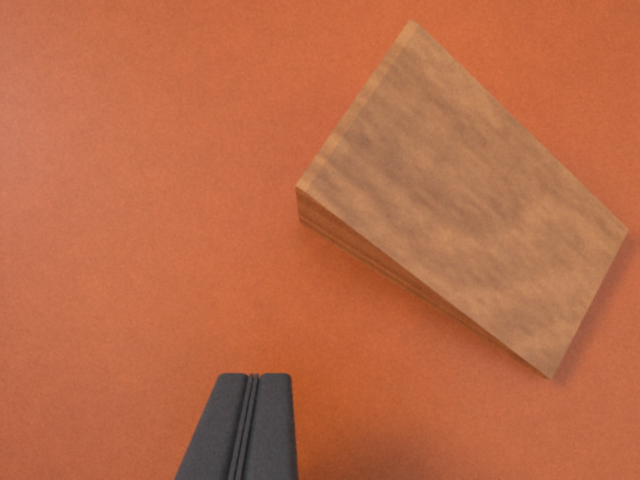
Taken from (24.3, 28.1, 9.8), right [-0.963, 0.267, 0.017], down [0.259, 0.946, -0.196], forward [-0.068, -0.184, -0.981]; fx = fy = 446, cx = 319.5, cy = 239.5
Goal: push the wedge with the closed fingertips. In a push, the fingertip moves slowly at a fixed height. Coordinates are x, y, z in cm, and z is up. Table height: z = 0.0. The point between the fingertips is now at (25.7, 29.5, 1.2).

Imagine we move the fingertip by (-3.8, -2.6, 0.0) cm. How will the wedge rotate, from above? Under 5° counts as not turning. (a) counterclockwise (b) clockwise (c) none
c

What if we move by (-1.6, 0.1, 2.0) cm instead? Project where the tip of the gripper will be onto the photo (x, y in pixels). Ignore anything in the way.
(352, 429)
